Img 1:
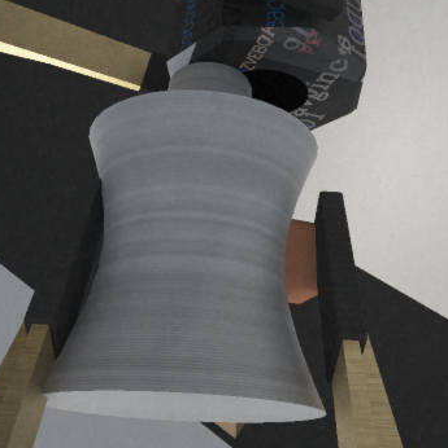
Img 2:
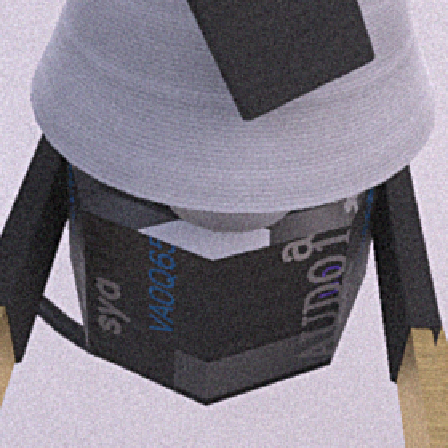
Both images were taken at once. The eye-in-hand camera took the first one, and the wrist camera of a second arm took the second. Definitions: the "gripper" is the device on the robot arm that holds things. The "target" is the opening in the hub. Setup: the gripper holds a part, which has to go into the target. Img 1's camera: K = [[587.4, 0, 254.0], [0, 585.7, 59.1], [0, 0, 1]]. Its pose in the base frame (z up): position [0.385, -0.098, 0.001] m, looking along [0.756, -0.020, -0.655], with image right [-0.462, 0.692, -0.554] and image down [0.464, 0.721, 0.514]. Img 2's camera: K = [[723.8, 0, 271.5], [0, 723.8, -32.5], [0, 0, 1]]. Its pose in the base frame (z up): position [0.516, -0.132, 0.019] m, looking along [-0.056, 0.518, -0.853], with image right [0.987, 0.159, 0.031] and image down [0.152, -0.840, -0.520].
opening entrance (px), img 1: [264, 94]
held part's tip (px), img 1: [210, 84]
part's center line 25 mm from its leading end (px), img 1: [202, 173]
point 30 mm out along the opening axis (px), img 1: [261, 201]
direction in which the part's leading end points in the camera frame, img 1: [0.03, -0.81, 0.58]
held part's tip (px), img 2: [230, 183]
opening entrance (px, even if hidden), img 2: [227, 124]
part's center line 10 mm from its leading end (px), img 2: [234, 127]
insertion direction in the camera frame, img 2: [-0.07, 0.91, 0.40]
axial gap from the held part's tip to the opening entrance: 0.2 mm
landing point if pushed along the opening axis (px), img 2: [230, 183]
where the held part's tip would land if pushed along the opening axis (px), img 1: [210, 84]

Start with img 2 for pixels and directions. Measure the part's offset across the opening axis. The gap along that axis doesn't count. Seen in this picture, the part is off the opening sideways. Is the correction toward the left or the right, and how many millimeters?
Toward the left, 1.0 mm

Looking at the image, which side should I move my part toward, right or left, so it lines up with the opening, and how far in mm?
Left, 1.0 mm

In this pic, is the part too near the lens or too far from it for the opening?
Too near
